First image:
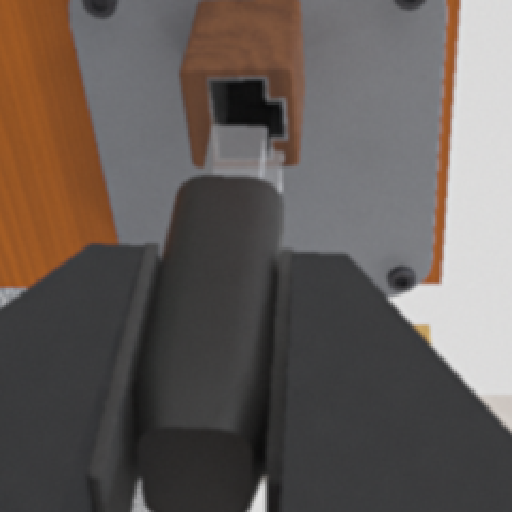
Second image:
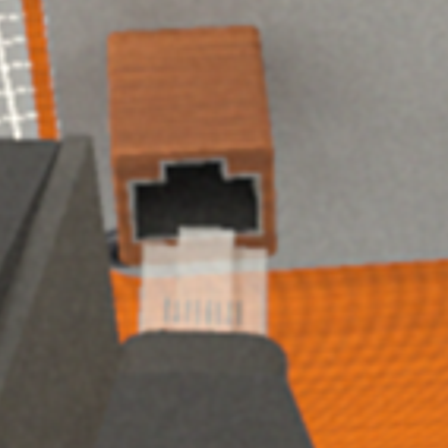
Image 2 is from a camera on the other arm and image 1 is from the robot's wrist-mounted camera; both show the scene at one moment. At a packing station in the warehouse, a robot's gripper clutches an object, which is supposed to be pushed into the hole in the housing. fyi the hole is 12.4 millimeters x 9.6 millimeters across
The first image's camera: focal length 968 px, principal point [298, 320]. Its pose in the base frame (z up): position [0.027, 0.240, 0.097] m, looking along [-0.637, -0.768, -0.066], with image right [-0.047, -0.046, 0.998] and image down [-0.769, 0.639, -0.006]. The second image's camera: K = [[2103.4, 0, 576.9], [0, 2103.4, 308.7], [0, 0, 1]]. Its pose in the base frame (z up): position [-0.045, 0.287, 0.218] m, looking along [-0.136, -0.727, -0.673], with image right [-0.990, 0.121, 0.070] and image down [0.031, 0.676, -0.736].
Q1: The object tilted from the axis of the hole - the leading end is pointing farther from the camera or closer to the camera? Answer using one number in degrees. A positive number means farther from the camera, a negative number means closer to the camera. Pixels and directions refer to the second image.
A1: 1
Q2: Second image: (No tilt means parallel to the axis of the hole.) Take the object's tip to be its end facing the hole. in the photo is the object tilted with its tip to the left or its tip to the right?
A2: right
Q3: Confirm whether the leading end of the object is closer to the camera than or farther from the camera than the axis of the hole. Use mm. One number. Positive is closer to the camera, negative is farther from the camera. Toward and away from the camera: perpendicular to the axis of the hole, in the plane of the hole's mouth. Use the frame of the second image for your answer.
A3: 1
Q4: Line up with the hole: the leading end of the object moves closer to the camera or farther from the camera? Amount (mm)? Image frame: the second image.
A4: 1 mm farther
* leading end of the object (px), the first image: [239, 165]
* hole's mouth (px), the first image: [241, 120]
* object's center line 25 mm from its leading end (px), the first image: [223, 282]
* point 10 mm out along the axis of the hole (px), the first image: [234, 161]
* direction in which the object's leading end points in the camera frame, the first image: [0.02, -0.63, 0.78]
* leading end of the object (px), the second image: [204, 271]
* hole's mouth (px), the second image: [196, 207]
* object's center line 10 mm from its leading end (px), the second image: [202, 340]
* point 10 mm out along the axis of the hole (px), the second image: [201, 273]
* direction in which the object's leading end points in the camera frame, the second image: [-0.11, -0.66, 0.74]
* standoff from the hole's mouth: 10 mm
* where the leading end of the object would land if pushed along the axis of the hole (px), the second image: [199, 202]
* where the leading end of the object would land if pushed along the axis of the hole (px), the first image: [246, 122]
